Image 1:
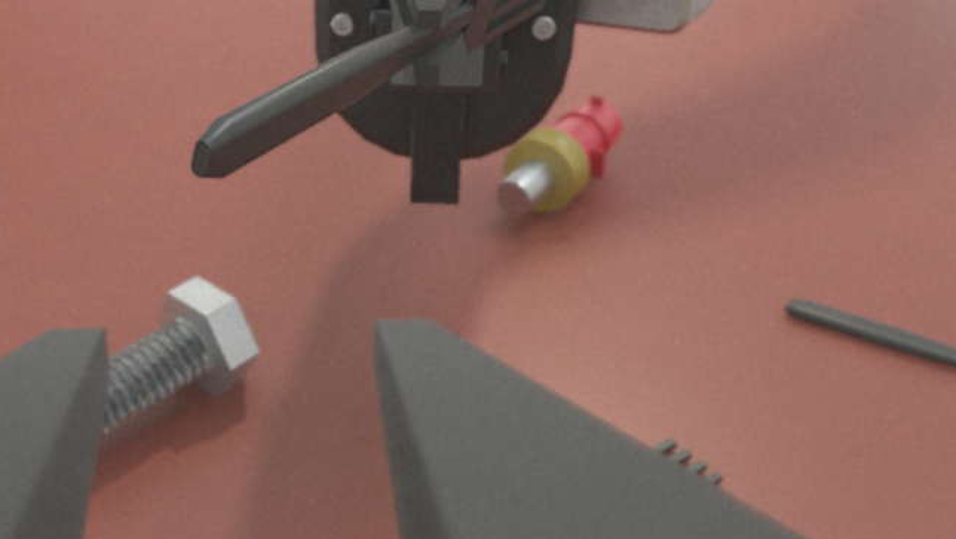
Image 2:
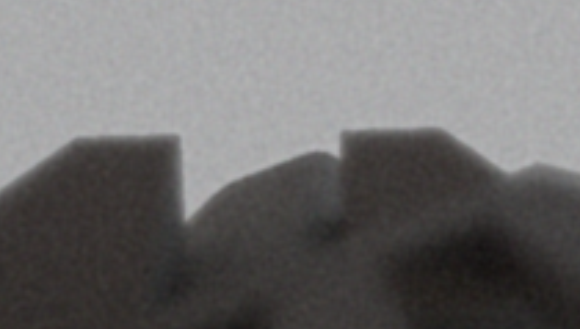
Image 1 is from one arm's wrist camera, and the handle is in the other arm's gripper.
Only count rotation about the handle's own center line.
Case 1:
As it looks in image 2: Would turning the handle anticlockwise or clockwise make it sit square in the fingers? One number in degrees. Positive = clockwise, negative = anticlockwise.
19.6
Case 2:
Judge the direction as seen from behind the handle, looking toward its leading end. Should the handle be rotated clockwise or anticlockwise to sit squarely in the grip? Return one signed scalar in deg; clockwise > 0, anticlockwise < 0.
19.6
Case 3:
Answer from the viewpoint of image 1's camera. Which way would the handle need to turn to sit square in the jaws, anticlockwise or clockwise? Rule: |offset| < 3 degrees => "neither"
Anticlockwise
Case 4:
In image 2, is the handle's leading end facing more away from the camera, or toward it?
Away
